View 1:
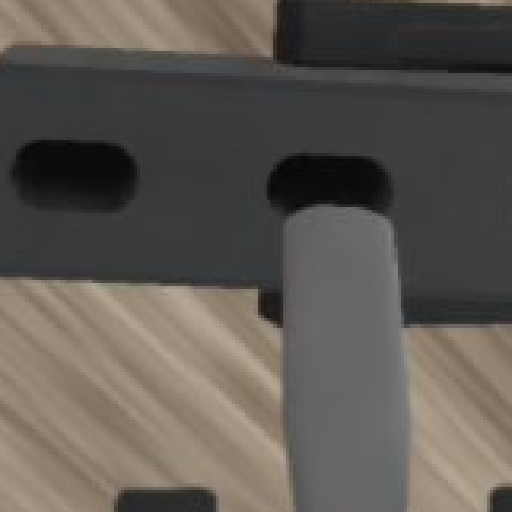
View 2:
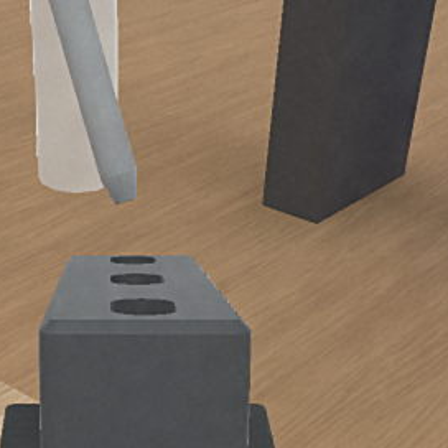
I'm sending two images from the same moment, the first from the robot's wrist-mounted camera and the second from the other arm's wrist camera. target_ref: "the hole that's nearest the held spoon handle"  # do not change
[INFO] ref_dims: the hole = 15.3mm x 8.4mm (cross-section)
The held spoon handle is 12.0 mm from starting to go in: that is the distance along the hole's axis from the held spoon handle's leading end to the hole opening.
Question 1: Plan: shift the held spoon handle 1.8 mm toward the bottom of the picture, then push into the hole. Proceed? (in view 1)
No. That move goes the wrong way. Swing the held spoon handle's back end 4° to the right and 16° toward the top of the picture, pivoting on its leading end. Move the held spoon handle 1.8 mm toward the top of the picture. Then guide it straight in.
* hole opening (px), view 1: [330, 190]
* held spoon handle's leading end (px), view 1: [338, 219]
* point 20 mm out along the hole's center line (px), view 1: [347, 214]
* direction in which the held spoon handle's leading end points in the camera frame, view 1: [0.01, -0.54, 0.84]
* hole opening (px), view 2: [137, 278]
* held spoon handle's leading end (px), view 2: [125, 201]
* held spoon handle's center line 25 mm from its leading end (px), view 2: [79, 40]
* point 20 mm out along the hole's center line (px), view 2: [137, 148]
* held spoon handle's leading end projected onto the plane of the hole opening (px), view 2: [125, 278]
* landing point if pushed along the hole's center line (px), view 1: [328, 205]
